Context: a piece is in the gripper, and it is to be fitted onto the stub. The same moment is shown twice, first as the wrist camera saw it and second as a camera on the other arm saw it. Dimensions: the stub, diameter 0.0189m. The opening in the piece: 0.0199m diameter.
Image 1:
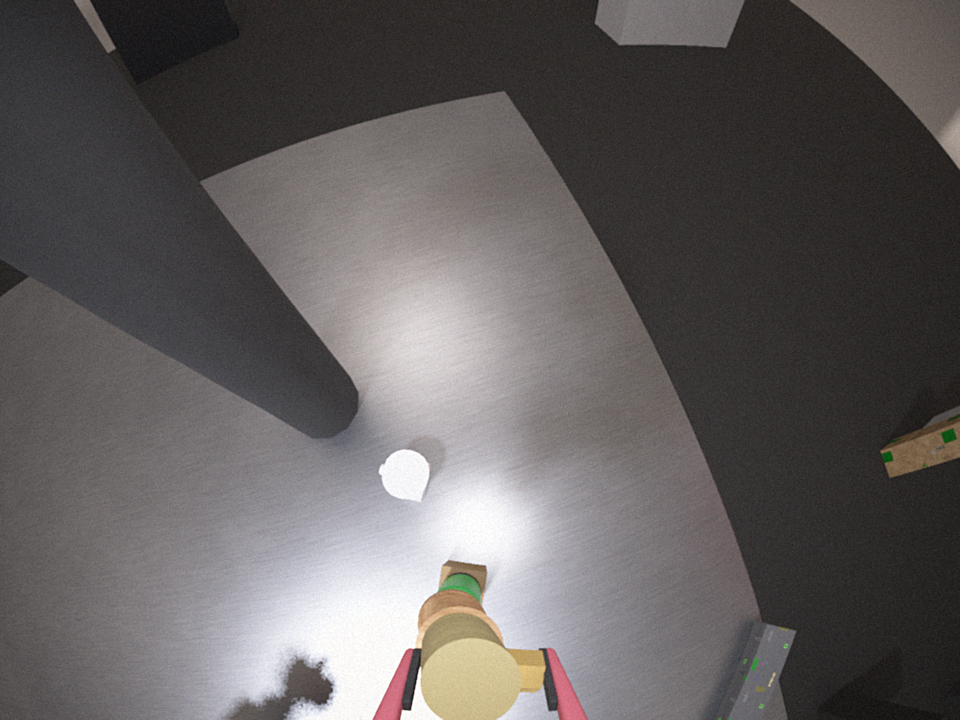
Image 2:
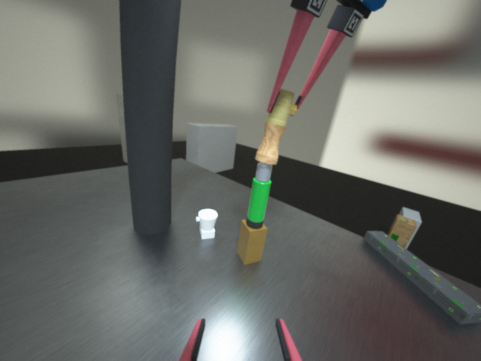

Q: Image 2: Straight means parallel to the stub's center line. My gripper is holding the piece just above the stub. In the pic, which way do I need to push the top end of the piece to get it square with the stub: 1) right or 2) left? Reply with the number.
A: 2

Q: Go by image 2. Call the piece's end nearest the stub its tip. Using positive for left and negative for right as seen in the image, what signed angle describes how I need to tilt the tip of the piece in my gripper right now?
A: -4.7°

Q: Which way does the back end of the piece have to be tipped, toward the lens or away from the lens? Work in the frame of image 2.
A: Toward the lens

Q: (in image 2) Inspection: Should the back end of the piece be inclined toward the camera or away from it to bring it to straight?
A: The back end should be inclined 4.7° toward the camera.
